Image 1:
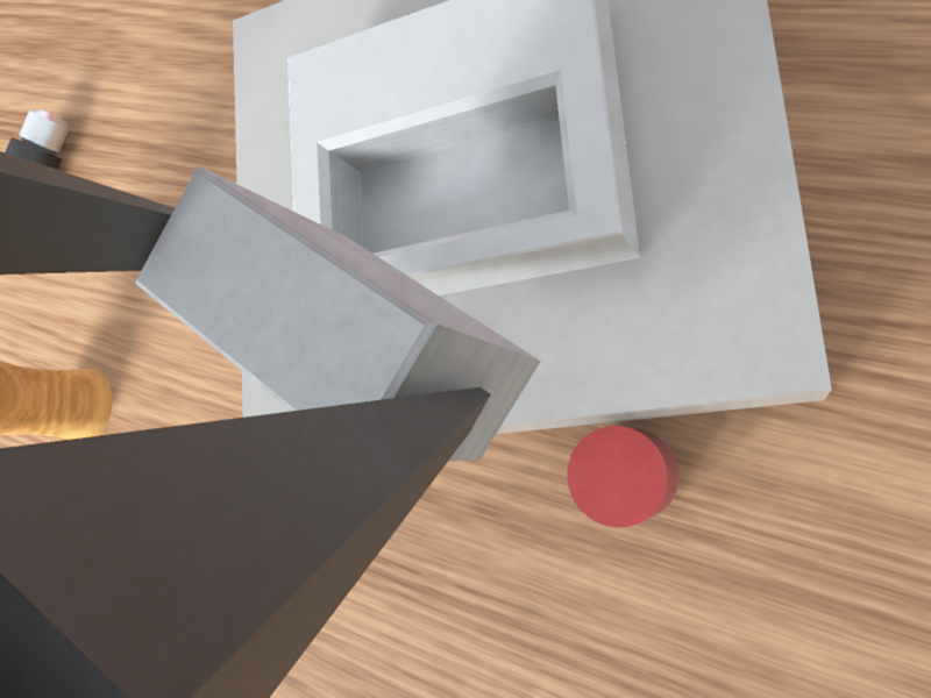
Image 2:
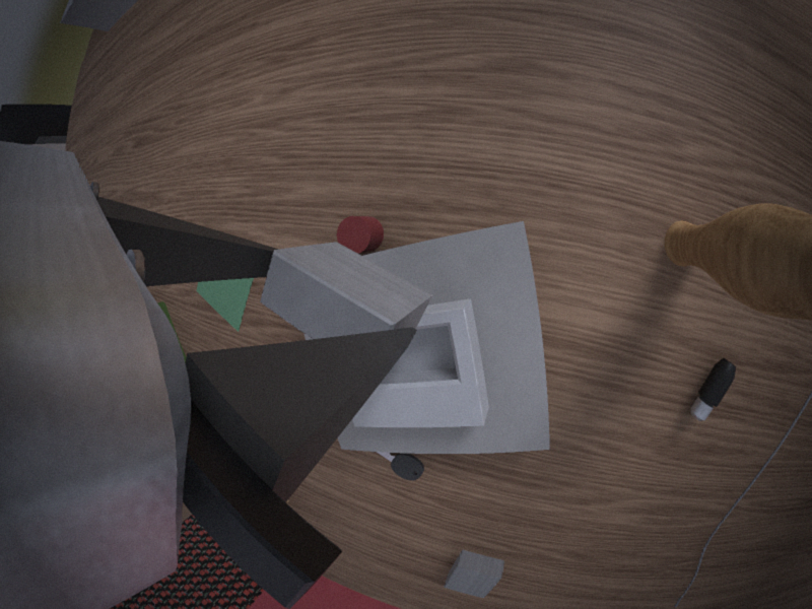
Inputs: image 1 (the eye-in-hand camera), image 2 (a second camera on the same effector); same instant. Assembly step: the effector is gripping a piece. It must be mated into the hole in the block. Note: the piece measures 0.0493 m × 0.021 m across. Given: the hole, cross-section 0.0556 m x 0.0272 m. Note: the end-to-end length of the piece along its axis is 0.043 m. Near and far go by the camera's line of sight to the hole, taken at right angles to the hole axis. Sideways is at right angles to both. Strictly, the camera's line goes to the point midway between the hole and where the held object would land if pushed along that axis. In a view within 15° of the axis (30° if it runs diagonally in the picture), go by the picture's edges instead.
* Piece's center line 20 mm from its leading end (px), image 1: (356, 326)
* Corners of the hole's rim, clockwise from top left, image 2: (343, 339), (446, 326), (457, 381), (356, 386)
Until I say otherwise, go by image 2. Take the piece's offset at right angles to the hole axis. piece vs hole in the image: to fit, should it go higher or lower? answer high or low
low
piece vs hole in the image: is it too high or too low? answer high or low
high
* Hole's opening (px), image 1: (435, 175)
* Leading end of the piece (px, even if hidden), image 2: (373, 287)
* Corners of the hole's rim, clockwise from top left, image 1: (323, 147), (552, 80), (566, 207), (329, 259)
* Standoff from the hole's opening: 11.4 mm
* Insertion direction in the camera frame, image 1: [0.40, 0.13, 0.91]
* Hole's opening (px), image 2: (397, 359)
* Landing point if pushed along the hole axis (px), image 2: (384, 283)
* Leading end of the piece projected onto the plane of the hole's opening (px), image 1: (437, 349)
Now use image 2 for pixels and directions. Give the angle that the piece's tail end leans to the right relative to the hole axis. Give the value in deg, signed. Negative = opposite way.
0.5
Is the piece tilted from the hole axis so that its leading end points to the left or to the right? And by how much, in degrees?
0.5 deg left
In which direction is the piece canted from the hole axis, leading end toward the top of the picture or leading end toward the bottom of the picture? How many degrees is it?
0.1 deg down
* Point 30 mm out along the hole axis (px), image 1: (362, 117)
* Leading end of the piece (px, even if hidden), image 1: (412, 342)
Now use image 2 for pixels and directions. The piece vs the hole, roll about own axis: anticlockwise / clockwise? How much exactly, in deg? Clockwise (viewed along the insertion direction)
38.9 deg clockwise
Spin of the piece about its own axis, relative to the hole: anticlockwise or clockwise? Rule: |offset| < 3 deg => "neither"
Clockwise
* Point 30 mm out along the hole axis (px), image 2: (371, 386)
